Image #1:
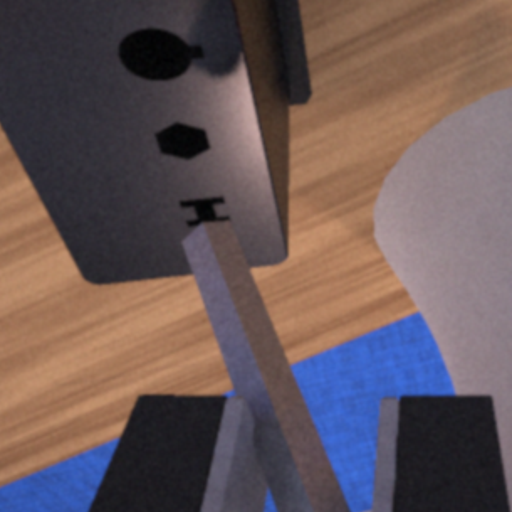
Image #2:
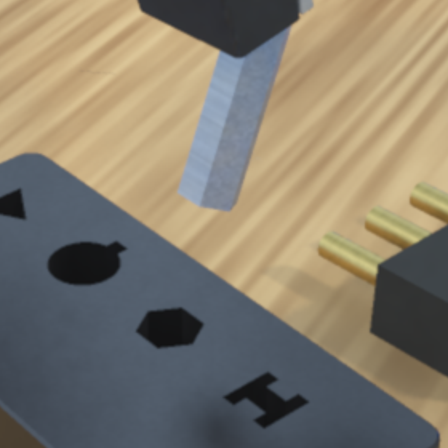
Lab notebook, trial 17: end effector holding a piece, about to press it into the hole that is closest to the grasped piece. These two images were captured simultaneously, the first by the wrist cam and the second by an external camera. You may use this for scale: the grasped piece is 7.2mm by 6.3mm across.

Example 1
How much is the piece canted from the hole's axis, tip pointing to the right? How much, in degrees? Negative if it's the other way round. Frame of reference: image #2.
-16

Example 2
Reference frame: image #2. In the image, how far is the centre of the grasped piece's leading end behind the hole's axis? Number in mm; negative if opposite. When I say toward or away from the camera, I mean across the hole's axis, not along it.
+2.4

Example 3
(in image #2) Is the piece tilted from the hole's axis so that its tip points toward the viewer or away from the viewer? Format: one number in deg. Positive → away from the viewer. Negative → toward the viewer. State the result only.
-13

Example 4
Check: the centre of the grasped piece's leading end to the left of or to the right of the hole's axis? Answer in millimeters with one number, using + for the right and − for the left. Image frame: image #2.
+4.4
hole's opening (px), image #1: (183, 141)
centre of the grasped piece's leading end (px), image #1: (209, 239)
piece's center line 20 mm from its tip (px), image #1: (260, 372)
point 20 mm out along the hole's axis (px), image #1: (165, 261)
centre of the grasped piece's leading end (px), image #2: (207, 197)
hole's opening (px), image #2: (169, 327)
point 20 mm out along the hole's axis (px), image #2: (167, 184)
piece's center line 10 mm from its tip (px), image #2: (232, 116)
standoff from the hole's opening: 16.6 mm
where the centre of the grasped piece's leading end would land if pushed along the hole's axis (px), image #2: (207, 315)
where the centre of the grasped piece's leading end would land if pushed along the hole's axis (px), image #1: (219, 143)
